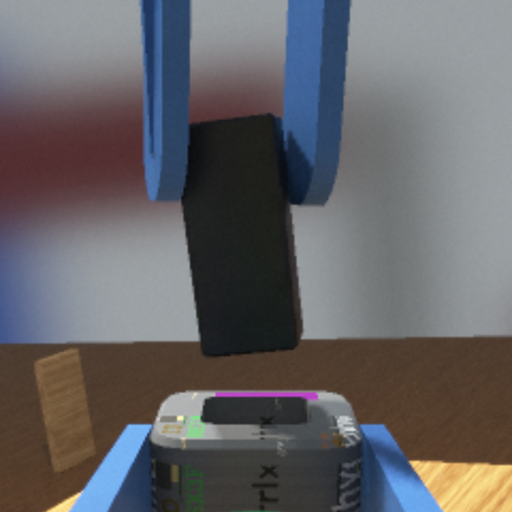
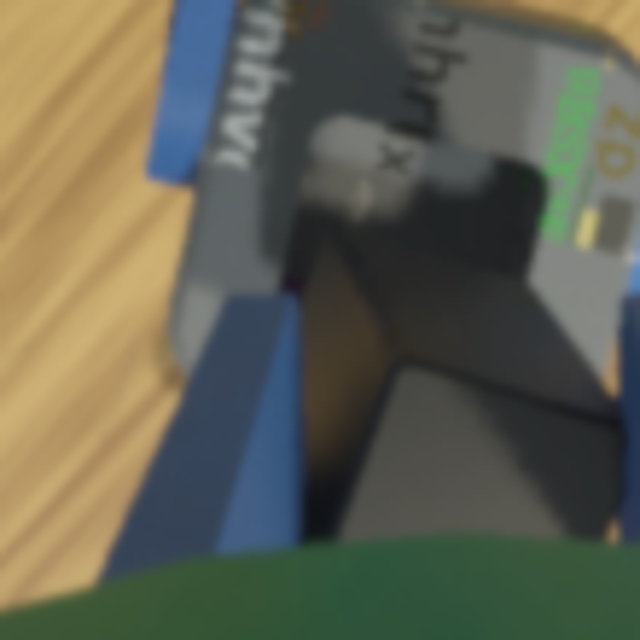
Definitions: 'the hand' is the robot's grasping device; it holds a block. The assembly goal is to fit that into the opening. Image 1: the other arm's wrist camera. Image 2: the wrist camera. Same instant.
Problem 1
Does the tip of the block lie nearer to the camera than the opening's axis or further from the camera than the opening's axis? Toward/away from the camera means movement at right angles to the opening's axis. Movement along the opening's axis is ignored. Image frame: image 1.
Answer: Further
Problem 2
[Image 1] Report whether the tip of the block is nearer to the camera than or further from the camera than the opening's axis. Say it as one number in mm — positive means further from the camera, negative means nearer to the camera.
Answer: +6
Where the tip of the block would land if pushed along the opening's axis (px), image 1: (254,401)
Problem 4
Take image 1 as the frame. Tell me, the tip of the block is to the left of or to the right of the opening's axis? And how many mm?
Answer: 0 mm
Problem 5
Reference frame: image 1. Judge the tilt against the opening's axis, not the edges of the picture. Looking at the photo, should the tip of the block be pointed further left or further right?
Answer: It should be pointed further left.
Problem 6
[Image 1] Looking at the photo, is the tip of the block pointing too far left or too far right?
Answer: It's pointing too far right.
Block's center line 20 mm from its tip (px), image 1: (242,239)
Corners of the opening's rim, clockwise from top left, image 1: (204,396), (307,396), (312,424), (199,424)
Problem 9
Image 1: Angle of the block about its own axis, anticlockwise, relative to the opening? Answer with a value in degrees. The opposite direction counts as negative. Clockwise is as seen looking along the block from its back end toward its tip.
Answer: -6
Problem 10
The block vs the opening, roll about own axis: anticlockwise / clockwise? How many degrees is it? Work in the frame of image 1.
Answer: 6° clockwise
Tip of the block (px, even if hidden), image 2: (399,356)
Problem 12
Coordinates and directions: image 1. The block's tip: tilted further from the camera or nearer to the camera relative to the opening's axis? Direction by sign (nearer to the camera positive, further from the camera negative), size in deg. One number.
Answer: +1
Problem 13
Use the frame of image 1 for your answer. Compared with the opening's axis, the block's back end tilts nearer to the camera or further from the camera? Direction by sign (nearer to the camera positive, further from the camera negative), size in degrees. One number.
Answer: -1
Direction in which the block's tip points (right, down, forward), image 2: [-0.19, -0.28, 0.94]
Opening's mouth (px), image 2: (410,257)
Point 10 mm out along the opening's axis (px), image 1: (256,357)
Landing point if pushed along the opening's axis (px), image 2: (396,326)
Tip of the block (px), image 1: (254,345)
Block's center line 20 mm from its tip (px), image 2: (434,427)
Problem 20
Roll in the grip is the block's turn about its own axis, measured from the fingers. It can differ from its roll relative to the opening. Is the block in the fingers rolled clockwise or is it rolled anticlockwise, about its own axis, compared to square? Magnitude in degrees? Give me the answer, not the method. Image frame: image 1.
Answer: 20° clockwise
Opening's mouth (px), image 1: (256,409)
